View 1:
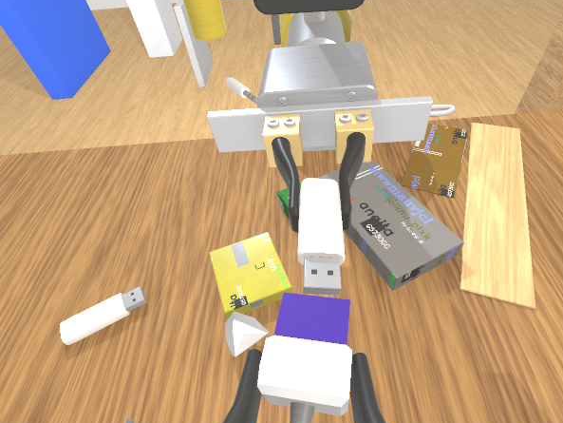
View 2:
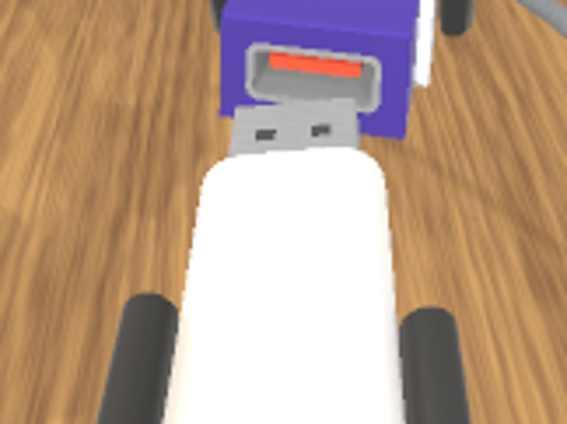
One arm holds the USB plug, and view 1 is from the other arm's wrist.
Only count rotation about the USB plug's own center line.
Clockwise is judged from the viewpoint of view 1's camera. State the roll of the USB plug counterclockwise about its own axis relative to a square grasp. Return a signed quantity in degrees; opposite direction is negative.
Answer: -9
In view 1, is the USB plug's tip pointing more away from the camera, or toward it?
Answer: toward
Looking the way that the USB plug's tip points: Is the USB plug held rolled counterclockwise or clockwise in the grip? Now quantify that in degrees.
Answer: 9° counterclockwise
